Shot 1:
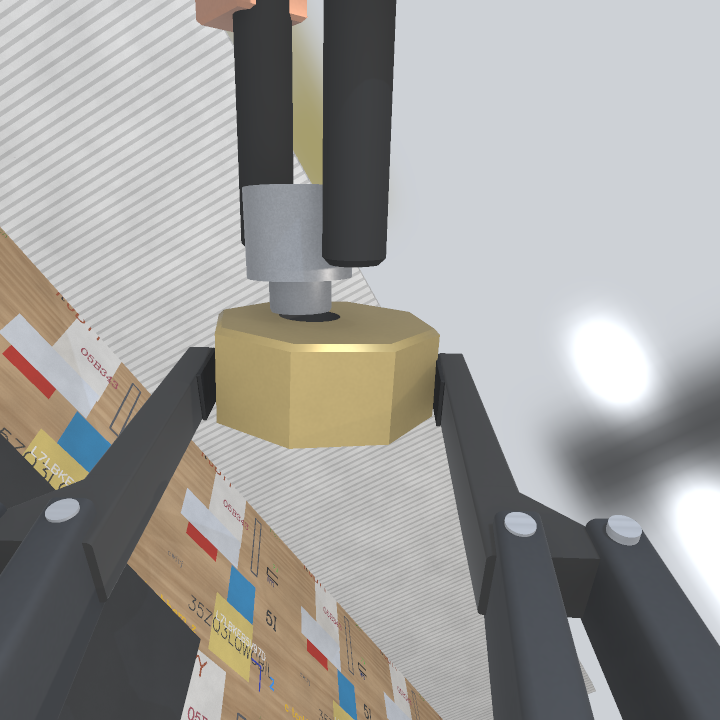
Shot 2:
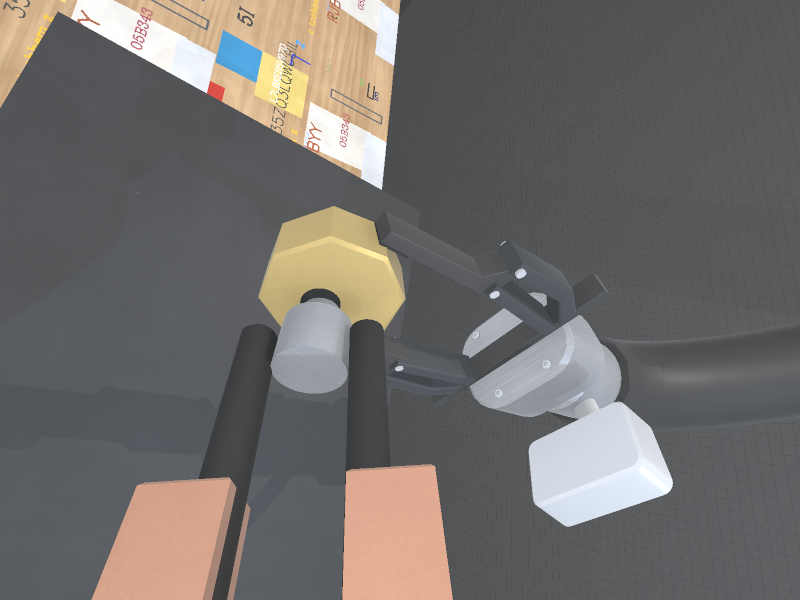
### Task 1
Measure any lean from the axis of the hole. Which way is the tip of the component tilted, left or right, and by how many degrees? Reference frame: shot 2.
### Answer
Right, 3.4 degrees
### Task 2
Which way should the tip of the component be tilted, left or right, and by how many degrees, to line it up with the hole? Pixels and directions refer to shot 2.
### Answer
Left, 3.4 degrees
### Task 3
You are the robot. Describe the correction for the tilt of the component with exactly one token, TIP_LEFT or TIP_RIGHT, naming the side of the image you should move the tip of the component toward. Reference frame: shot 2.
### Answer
TIP_LEFT
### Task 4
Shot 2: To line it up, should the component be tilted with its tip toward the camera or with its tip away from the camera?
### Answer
Tilt it 2.0° with its tip away from the camera.
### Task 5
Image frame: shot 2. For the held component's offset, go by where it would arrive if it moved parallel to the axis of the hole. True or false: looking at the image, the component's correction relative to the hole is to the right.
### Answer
False
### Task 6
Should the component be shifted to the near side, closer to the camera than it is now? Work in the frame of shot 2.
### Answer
Yes
